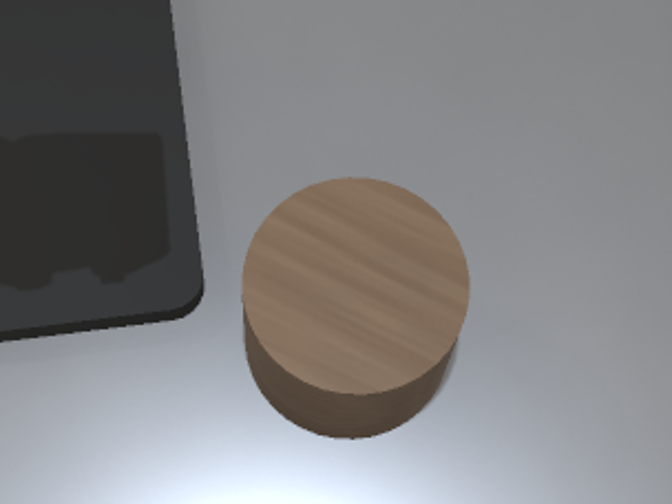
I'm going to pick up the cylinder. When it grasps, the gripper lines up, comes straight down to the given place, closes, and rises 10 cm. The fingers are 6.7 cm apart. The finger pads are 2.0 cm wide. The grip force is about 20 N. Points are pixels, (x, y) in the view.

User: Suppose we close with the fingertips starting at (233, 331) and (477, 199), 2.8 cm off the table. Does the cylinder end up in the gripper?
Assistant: Yes.
